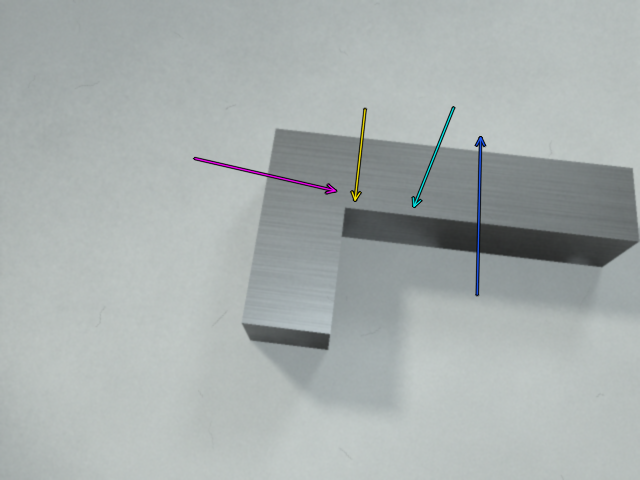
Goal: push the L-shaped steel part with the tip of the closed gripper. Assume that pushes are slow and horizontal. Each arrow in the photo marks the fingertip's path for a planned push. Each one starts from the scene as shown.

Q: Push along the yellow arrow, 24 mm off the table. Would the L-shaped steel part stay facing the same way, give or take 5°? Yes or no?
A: No

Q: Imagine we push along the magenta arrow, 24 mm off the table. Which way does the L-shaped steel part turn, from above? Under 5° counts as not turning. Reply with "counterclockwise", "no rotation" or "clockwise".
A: no rotation
